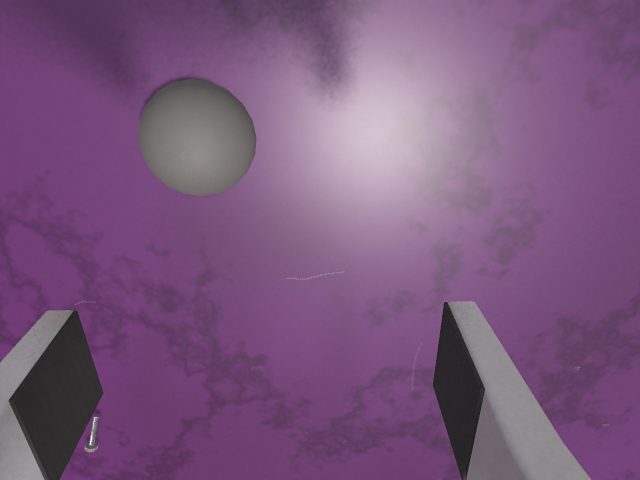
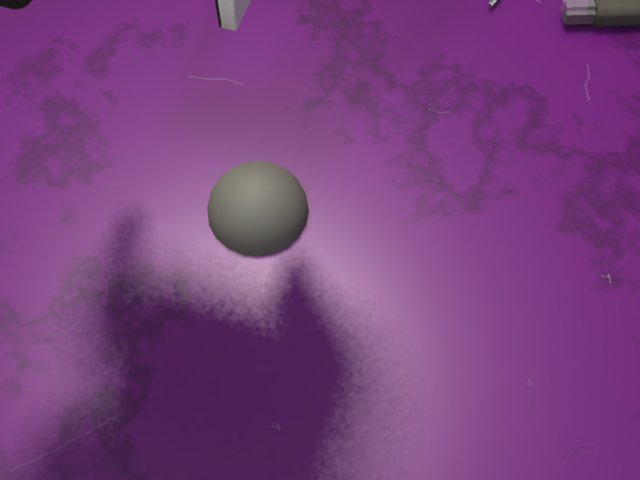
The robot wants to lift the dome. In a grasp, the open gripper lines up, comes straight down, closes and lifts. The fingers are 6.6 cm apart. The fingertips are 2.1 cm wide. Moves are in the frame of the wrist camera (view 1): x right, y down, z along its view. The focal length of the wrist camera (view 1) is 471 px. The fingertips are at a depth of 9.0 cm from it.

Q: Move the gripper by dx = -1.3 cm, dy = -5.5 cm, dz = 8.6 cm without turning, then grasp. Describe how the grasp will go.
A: A finger hits the dome on the way in.
